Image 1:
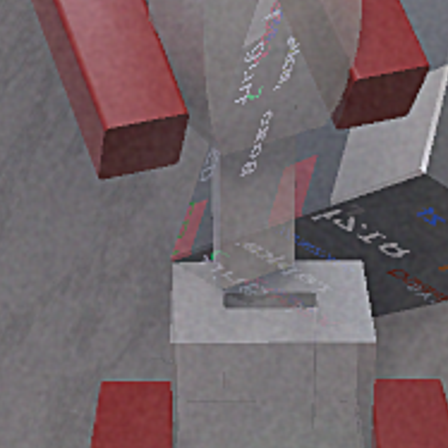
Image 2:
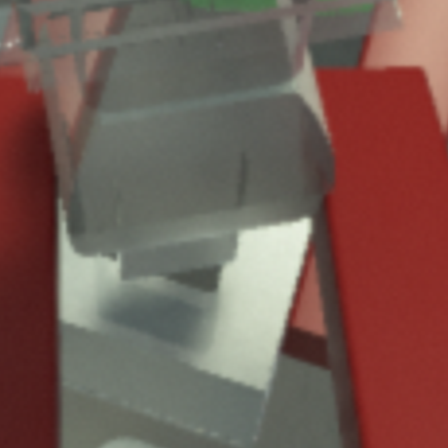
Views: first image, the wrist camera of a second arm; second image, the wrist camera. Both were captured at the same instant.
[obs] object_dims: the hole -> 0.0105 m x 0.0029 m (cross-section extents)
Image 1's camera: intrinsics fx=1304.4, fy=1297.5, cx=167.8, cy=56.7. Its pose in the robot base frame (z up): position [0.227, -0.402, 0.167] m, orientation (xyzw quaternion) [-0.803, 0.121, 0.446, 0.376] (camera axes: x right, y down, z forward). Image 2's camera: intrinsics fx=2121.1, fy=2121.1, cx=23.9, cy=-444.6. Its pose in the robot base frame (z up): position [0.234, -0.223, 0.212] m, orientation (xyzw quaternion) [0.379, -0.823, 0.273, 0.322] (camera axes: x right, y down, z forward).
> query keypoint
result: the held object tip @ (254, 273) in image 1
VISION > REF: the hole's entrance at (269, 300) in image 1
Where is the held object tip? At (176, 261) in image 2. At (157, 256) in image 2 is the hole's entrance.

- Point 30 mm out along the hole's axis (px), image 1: (271, 65)
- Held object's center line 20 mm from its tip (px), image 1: (253, 119)
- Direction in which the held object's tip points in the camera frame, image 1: [0.03, 0.89, 0.46]
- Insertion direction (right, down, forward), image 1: [0.03, 0.89, 0.46]
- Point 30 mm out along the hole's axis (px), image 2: (160, 132)
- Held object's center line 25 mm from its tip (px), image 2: (181, 158)
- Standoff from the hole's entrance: 3.2 mm
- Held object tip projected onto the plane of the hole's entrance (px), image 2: (175, 272)
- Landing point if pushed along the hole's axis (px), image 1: (254, 296)
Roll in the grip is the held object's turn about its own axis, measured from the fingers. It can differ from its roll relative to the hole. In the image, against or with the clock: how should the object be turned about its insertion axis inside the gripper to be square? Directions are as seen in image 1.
with the clock
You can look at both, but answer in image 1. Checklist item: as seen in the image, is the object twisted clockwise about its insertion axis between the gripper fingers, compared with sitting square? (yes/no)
No
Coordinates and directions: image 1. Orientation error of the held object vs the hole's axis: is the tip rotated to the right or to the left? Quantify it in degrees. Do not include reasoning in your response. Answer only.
0.0 degrees
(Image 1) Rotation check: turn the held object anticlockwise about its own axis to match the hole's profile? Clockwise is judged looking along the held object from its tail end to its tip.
No
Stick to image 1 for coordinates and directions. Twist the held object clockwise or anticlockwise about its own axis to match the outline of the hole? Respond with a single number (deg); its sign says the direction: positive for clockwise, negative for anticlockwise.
28.3
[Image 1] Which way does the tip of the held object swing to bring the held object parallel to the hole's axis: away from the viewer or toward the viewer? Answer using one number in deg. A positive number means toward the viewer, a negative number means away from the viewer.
0.0
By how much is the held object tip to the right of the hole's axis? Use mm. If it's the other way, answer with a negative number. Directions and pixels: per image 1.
-1.8
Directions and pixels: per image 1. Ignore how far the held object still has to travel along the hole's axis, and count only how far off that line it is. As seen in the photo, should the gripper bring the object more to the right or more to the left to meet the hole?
It should bring it more to the right.
